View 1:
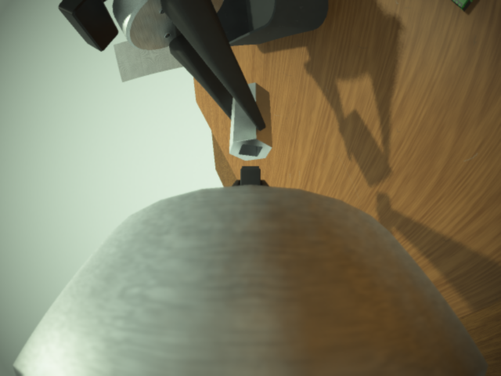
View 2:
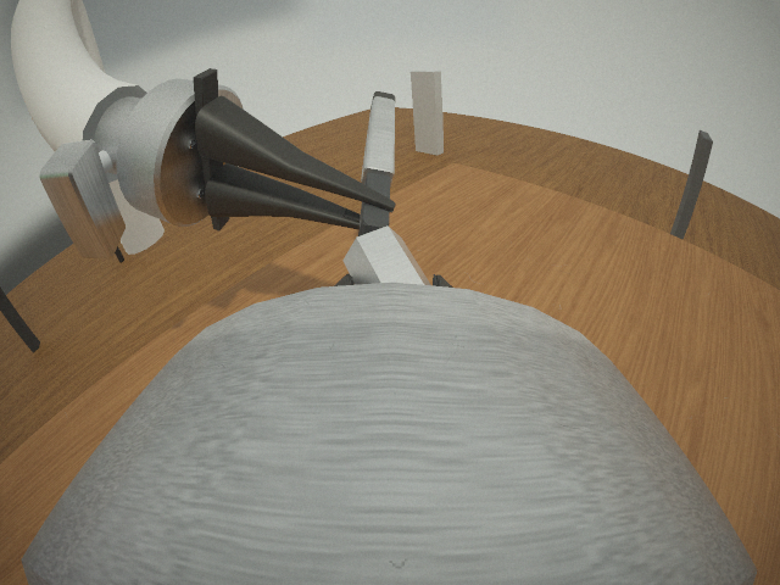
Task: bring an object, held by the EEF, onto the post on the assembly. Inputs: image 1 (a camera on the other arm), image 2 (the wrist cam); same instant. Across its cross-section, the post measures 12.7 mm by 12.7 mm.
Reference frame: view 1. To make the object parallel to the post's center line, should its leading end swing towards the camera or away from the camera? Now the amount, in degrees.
away, 28 deg

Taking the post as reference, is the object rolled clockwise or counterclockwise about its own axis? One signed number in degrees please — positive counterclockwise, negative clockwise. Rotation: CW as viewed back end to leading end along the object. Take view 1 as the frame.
14
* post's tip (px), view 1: (250, 166)
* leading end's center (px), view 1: (250, 150)
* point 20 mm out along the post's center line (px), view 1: (250, 134)
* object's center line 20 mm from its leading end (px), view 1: (250, 125)
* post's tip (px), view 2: (373, 232)
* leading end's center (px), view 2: (372, 248)
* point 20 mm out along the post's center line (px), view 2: (371, 266)
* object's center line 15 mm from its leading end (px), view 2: (387, 274)
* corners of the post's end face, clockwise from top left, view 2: (364, 223), (386, 227), (381, 242), (360, 238)
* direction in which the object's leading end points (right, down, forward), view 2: [-0.44, -0.80, 0.41]
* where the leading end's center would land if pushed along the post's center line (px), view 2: (373, 232)
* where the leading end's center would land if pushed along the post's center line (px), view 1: (250, 166)
